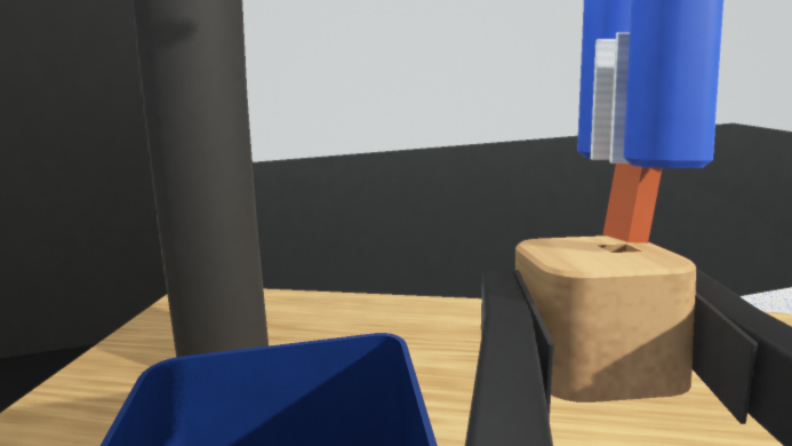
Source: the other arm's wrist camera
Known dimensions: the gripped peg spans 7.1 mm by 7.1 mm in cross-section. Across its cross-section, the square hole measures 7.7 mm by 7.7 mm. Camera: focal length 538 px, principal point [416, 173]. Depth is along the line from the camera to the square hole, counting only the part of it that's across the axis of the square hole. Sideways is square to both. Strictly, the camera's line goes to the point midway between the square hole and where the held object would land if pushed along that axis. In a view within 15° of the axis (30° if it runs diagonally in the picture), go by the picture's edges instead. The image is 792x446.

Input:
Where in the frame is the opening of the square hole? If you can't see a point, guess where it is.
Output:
[619, 248]
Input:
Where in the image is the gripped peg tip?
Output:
[625, 239]
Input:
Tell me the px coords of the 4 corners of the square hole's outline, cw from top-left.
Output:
[596, 245], [626, 244], [642, 251], [611, 252]
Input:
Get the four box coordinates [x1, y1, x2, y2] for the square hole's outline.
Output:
[596, 244, 642, 252]
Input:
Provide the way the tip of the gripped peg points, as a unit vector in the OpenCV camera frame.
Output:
[-0.16, 0.99, 0.07]
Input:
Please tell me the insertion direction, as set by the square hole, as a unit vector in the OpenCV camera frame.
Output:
[0.01, 0.99, 0.10]
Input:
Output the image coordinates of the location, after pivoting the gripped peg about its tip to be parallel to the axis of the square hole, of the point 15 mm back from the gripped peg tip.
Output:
[626, 175]
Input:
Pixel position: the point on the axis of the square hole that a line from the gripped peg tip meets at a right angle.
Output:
[619, 237]
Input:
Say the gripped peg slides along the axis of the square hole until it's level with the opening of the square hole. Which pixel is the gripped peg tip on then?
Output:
[624, 249]
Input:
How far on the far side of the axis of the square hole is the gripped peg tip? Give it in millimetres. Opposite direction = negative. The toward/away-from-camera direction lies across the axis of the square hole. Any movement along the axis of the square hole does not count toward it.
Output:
-1.1
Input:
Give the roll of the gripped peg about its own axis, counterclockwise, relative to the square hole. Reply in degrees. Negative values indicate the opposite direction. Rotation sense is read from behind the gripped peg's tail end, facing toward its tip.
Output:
24
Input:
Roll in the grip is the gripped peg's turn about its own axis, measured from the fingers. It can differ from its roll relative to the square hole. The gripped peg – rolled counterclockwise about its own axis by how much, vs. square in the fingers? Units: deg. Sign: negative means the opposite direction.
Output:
24
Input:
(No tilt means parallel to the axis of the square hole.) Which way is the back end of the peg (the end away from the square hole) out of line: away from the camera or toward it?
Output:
Away from the camera
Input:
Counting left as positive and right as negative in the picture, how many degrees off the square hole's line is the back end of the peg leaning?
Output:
-8°
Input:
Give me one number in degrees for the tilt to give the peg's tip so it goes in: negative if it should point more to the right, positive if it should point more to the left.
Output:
-8°
